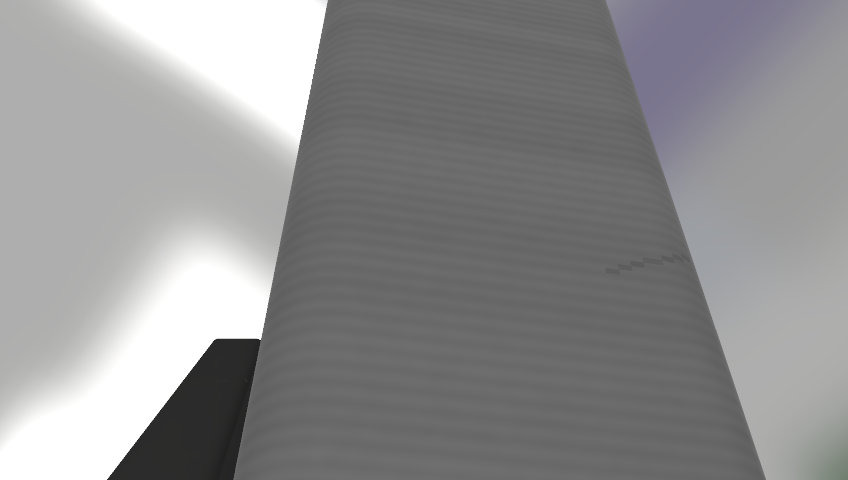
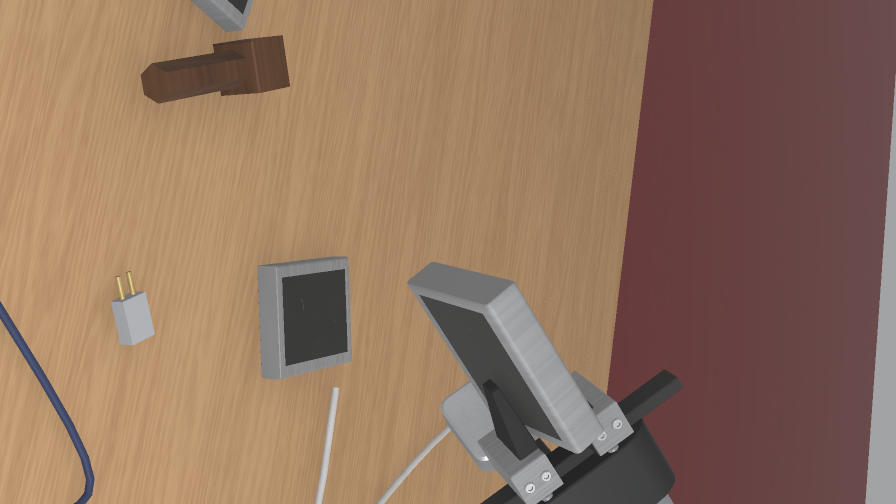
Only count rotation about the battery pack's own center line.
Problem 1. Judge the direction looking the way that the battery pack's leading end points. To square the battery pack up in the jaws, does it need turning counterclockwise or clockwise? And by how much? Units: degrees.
counterclockwise, 11 degrees
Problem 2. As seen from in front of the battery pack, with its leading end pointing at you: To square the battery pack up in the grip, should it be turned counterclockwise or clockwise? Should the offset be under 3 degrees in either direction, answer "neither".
clockwise
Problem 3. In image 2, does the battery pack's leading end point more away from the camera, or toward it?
toward
